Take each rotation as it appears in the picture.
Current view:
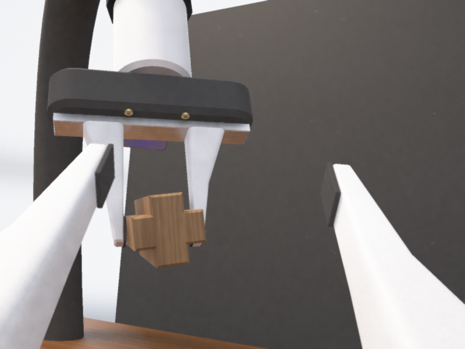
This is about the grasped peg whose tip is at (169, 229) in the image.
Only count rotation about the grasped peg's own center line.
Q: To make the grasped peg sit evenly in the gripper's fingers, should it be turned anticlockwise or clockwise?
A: clockwise
